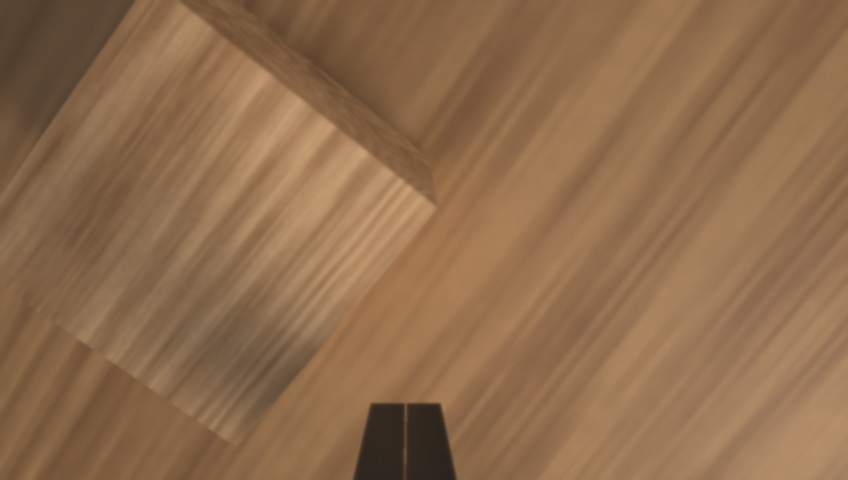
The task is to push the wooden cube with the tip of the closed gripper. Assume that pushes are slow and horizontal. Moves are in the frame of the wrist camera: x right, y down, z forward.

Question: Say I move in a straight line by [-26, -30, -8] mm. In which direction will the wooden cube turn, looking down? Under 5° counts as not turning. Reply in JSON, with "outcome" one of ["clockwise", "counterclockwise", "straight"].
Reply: {"outcome": "straight"}

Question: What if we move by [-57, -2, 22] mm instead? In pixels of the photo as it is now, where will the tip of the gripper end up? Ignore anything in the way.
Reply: [117, 398]

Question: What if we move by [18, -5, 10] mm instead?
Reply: [504, 398]
